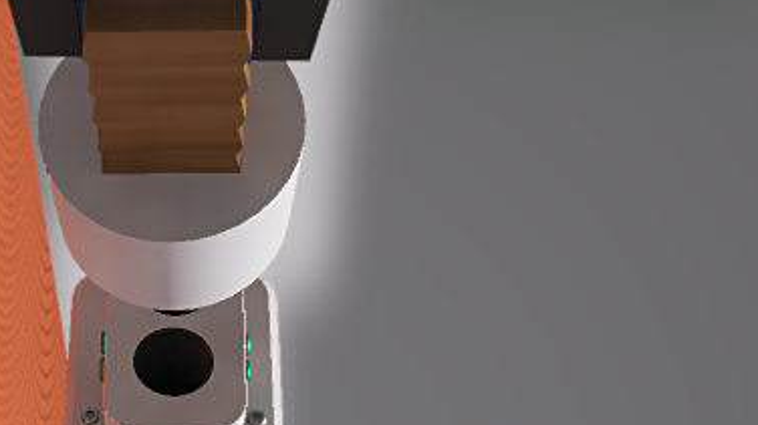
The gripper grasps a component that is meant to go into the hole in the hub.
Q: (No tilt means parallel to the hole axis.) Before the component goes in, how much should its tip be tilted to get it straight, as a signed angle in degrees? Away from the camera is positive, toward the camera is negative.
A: -9°
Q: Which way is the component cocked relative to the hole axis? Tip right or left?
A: Right
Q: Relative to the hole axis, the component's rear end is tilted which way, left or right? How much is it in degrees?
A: Left, 2 degrees
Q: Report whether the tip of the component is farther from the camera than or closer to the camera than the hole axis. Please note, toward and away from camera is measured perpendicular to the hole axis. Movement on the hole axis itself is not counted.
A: Farther
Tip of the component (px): (175, 280)
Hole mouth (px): (173, 361)
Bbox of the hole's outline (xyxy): [135, 329, 211, 394]
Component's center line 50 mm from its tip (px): (169, 45)
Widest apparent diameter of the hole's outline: 76 px
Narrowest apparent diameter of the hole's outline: 65 px
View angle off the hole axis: 34 degrees
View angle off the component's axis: 30 degrees
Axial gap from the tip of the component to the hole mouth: 18 mm
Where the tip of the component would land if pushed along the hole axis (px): (173, 343)
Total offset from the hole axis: 4 mm
